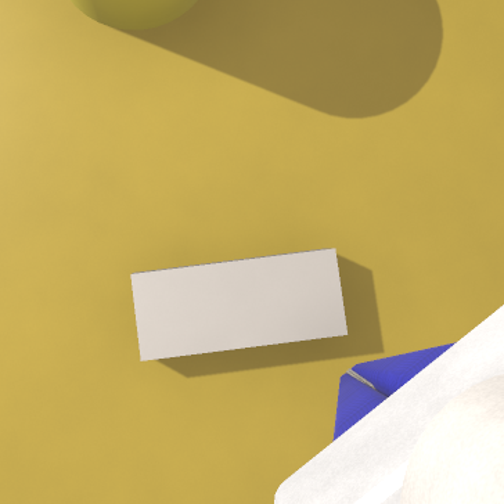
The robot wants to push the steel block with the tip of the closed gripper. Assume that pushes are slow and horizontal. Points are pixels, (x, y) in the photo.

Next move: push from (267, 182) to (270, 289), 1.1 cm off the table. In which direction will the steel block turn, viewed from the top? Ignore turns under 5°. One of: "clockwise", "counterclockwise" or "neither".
clockwise
